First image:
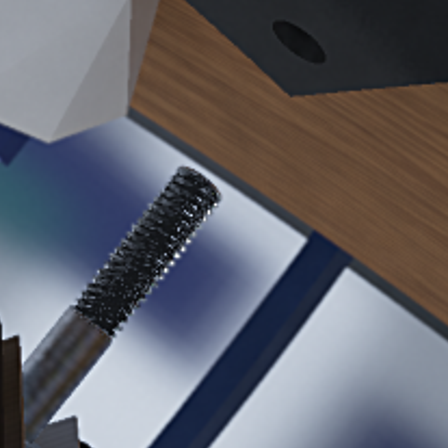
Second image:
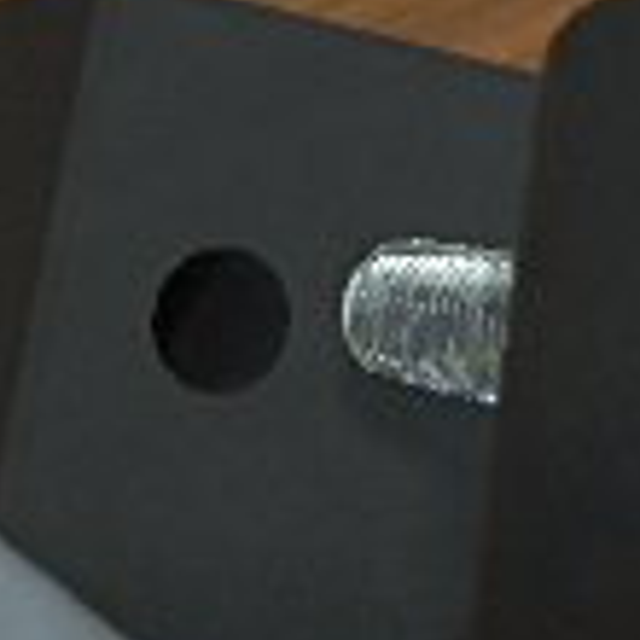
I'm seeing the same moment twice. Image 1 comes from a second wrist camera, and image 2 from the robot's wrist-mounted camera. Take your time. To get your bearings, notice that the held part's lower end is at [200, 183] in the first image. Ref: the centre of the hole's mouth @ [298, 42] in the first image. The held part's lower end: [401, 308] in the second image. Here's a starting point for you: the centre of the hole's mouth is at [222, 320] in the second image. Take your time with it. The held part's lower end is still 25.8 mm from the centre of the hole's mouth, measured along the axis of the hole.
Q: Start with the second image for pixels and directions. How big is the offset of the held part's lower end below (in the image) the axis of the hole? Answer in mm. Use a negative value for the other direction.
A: -0.2
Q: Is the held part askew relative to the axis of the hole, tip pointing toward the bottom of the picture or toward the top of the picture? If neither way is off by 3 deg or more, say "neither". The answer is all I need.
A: up
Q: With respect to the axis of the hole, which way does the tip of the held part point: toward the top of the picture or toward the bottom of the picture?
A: up
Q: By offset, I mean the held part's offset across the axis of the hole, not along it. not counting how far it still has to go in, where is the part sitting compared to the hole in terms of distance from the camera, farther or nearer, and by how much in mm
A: nearer, 0.8 mm
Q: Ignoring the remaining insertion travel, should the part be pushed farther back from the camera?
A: Yes.
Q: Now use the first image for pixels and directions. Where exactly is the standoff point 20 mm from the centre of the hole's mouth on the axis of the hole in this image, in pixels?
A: [221, 147]
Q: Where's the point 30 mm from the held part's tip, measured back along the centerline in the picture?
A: [68, 352]
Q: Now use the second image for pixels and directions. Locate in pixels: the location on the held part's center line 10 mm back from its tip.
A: [492, 325]
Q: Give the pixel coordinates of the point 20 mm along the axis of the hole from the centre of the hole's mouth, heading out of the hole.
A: [366, 314]
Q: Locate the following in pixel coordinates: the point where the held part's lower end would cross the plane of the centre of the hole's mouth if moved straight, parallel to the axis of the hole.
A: [210, 317]
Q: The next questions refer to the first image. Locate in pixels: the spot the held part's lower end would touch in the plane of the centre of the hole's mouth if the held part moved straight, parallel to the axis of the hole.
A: [302, 46]
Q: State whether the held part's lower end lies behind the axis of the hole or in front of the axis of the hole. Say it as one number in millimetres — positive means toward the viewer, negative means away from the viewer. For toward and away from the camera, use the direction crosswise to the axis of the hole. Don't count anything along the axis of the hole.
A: -0.3
